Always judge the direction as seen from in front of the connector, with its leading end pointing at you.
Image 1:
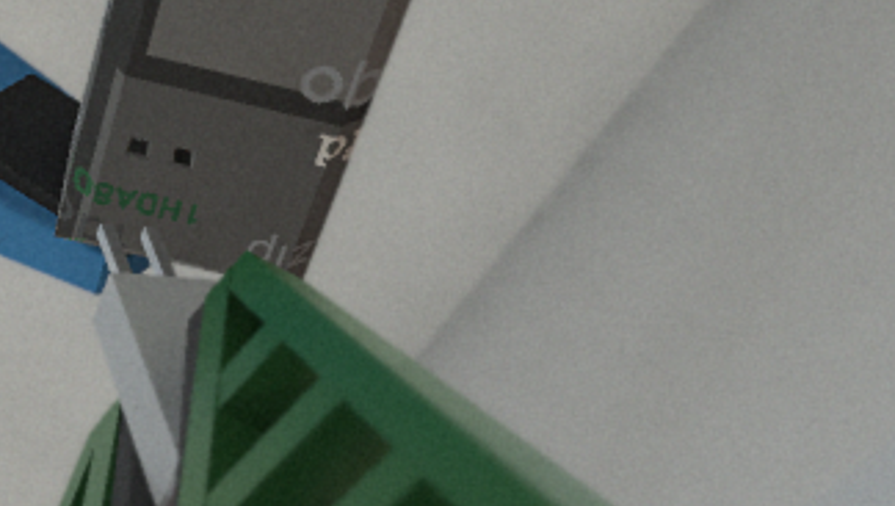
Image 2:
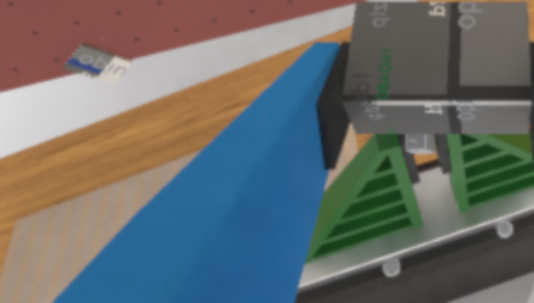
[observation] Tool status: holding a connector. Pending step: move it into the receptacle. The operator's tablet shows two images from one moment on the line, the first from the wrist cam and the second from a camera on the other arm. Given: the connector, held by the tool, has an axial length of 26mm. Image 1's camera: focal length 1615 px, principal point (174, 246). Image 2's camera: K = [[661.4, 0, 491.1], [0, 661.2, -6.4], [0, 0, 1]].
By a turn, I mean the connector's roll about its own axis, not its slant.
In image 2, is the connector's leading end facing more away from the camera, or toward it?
toward
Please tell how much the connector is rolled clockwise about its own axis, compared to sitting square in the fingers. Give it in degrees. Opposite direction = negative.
12.7
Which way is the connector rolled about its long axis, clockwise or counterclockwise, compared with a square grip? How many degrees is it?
clockwise, 12.7 degrees
